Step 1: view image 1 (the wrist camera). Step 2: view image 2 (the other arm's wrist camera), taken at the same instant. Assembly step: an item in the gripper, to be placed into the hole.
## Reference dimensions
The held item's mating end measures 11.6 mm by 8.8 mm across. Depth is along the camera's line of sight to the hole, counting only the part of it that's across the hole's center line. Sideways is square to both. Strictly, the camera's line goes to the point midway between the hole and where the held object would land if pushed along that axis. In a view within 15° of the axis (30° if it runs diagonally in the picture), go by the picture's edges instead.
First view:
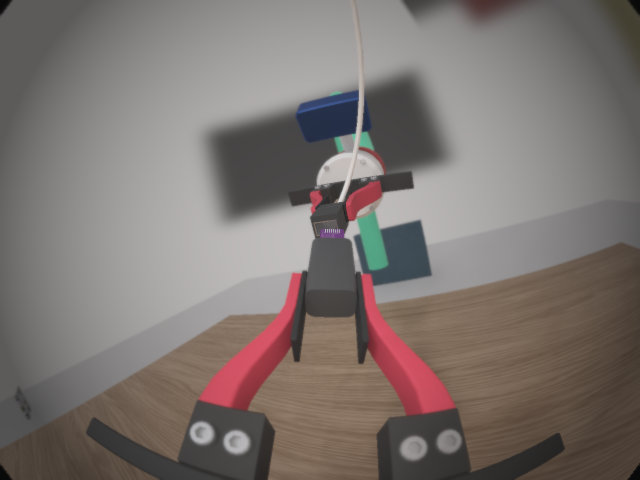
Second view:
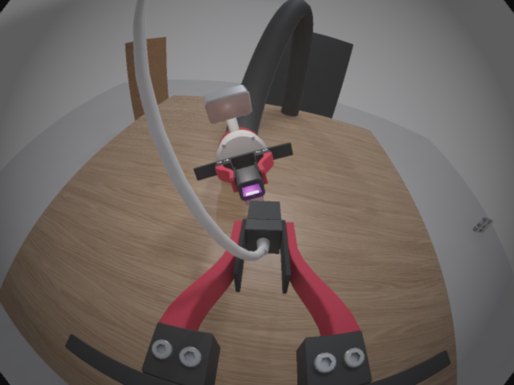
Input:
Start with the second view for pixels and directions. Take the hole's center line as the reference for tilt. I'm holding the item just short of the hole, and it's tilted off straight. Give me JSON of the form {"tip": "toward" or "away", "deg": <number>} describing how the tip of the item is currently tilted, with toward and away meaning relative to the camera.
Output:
{"tip": "toward", "deg": 7.7}

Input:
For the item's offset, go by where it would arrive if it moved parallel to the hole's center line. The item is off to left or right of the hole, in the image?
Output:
Left

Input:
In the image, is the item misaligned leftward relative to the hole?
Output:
Yes

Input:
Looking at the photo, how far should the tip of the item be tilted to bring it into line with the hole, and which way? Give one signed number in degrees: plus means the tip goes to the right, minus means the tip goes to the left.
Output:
-9.8°

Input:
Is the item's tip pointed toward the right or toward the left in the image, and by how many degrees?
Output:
Toward the right, 9.8°

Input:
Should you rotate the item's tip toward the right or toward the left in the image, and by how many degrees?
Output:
Toward the left, 9.8°
